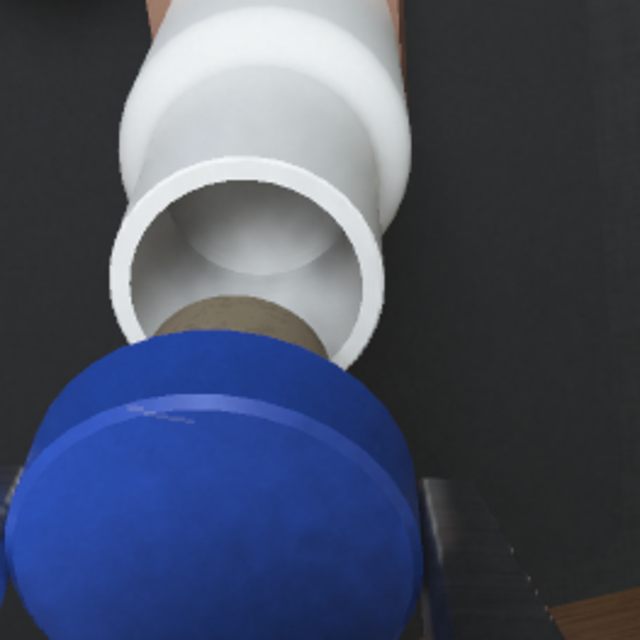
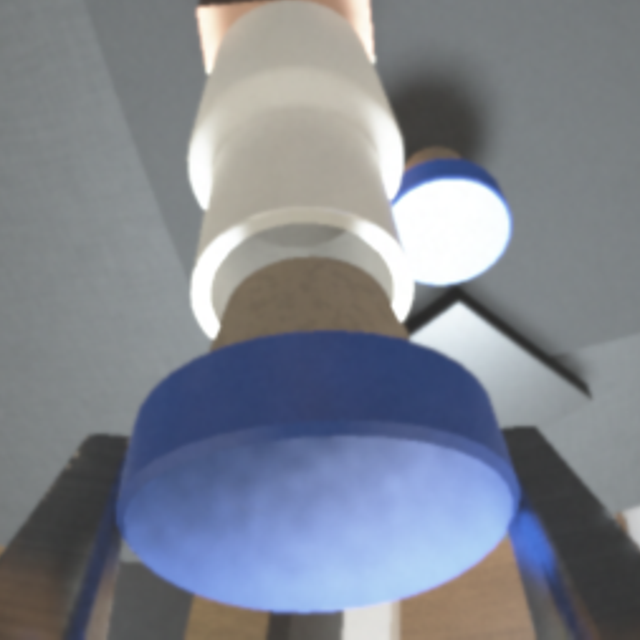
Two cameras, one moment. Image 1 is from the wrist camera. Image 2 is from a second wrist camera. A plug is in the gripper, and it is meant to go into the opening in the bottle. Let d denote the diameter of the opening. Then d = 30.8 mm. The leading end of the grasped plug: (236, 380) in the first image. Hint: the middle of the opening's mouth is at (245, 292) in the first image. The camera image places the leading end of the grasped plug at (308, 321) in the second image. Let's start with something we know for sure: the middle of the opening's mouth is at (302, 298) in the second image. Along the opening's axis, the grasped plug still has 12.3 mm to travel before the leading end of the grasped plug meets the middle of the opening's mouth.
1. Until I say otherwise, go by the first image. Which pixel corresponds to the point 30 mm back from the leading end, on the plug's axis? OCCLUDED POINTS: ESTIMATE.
(216, 533)

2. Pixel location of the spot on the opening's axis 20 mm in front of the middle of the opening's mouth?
(234, 371)

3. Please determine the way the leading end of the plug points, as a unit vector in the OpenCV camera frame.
[0.09, -0.61, 0.79]

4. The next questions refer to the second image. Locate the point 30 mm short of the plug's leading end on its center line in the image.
(317, 494)

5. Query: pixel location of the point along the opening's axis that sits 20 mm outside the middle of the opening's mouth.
(306, 387)

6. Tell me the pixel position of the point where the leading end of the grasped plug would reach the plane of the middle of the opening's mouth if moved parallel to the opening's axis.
(305, 270)

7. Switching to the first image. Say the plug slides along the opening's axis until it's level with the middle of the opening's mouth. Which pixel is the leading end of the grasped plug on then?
(243, 332)

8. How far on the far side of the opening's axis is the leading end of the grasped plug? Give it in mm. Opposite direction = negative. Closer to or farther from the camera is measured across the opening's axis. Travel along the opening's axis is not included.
+6

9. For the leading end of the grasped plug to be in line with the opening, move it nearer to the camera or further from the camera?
nearer

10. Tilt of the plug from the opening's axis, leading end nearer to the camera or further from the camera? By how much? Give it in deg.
0 degrees
